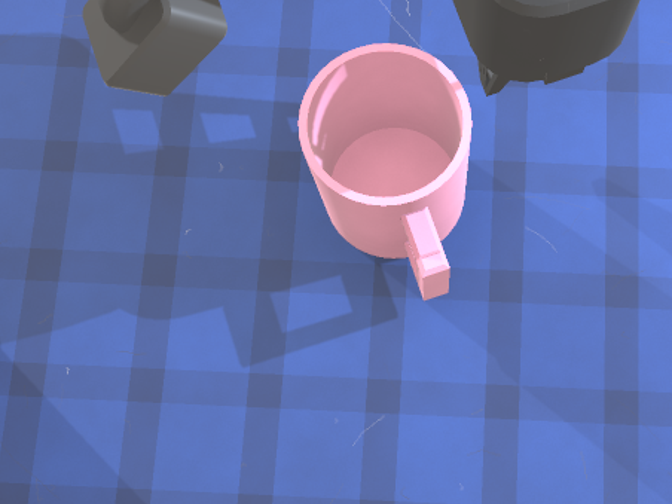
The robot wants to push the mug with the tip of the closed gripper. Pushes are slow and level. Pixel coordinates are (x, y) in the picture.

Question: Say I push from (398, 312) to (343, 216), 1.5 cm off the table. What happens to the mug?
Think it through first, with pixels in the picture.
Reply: In the picture, it goes mostly up.
The center of mass is at (395, 176). Projected to the push's height, it's at (397, 191).
The push's line passes left of the center of mass.
Pushing up, left of the center of mass, turns it clockwise.
Answer: It slides, and turns clockwise by about 25° (seen from above).
